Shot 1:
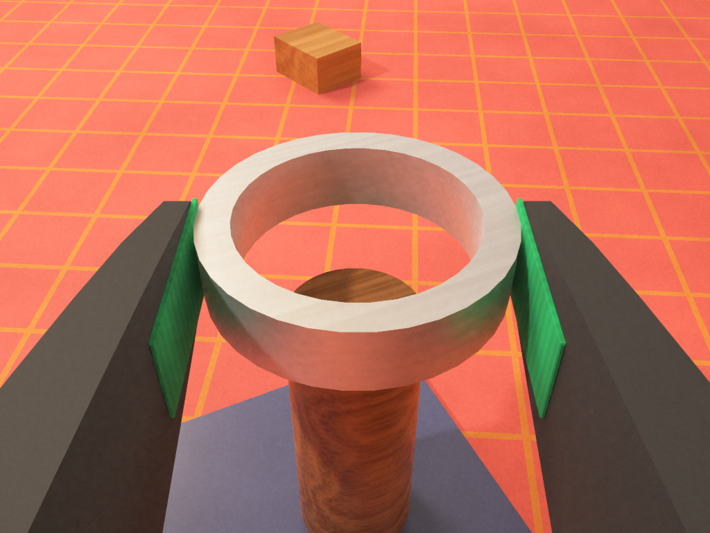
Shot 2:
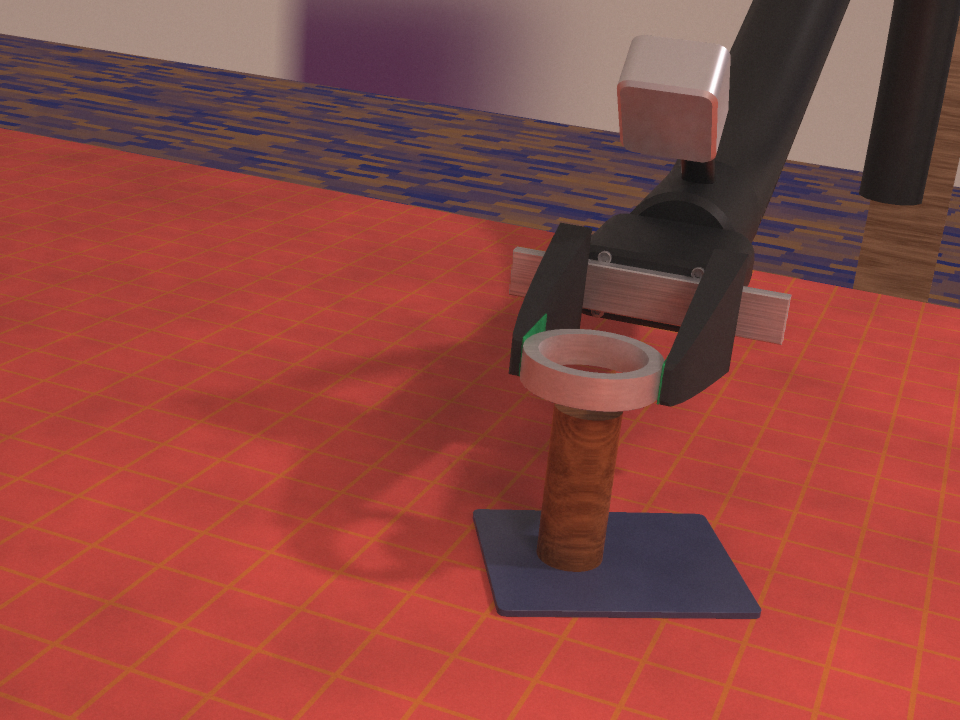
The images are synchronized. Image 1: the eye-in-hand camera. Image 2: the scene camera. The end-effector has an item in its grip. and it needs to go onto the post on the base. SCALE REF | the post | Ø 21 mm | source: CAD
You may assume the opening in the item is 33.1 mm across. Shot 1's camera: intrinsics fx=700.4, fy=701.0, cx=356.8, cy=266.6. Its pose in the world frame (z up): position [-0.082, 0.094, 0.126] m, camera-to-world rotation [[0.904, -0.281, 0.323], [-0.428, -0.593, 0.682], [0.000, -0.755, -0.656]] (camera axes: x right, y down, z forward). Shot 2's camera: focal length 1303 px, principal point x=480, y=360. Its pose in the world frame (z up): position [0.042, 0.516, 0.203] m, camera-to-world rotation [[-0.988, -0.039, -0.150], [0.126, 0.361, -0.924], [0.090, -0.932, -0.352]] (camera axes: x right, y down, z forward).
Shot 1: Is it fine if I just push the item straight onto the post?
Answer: Yes. It's lined up and straight, so guide it straight on.
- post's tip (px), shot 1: x=354, y=315
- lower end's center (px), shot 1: x=357, y=273
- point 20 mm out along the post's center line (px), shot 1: x=353, y=203
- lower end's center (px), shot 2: x=589, y=384
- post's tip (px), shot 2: x=588, y=406
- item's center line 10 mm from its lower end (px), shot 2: x=593, y=353
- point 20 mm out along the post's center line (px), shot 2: x=596, y=344
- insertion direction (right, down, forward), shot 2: [-0.09, 0.93, 0.35]
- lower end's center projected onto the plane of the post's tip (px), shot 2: x=586, y=407
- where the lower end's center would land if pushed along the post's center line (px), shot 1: x=357, y=311
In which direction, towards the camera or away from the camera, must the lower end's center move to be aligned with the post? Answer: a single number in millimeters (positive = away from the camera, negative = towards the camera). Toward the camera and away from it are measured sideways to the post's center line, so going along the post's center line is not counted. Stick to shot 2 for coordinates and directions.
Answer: 0.7
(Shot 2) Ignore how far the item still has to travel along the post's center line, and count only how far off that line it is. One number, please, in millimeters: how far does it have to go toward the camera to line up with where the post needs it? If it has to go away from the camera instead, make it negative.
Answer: -0.7 mm
